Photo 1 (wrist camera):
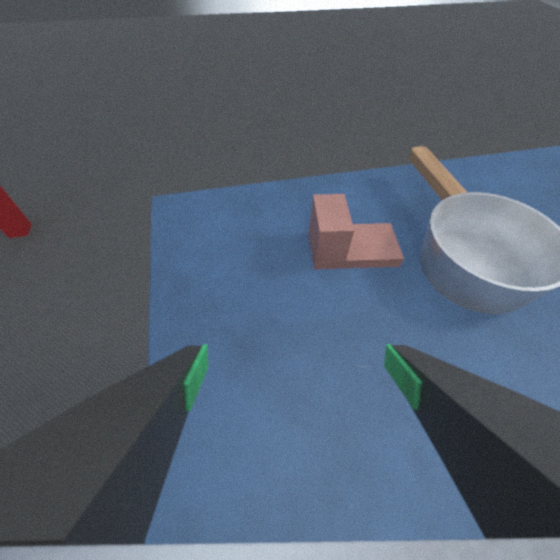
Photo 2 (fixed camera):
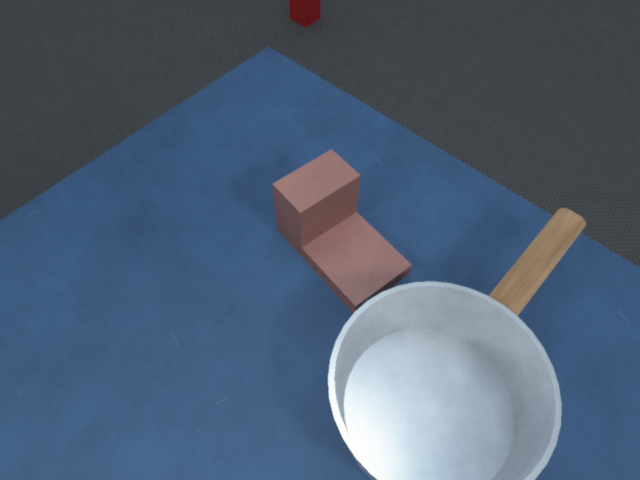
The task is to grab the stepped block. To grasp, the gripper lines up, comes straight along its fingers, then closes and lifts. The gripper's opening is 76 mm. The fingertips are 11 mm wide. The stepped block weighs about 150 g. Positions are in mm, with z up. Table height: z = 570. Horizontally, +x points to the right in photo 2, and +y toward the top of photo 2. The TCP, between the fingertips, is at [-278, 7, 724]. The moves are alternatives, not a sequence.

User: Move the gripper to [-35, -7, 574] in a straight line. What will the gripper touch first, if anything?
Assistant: The pan

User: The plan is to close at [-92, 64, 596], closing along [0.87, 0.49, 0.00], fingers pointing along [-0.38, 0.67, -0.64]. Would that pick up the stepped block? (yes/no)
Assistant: no

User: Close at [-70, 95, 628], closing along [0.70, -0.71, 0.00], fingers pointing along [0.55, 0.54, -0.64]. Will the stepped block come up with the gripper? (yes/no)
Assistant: yes

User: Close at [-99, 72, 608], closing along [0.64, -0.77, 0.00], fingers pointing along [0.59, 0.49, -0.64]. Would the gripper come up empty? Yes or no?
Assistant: No

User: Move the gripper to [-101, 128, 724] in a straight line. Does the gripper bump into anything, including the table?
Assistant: No

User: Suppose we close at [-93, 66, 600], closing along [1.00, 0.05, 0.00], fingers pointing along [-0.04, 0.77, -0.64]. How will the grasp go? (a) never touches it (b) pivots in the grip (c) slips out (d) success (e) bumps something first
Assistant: c
